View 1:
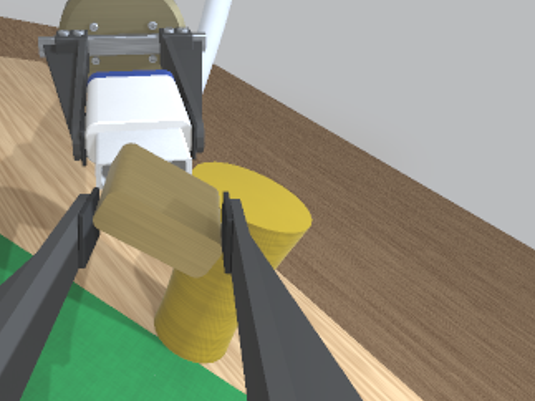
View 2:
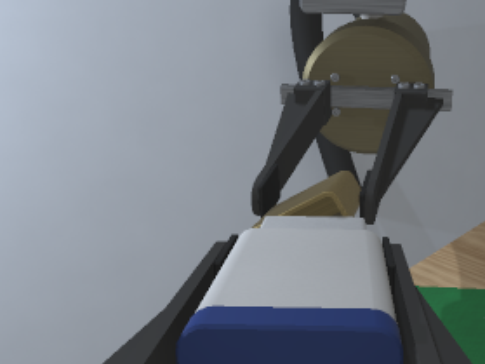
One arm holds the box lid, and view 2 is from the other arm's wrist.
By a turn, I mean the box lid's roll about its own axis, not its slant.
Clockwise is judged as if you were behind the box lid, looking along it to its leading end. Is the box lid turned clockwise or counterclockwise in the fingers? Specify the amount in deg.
clockwise, 31°
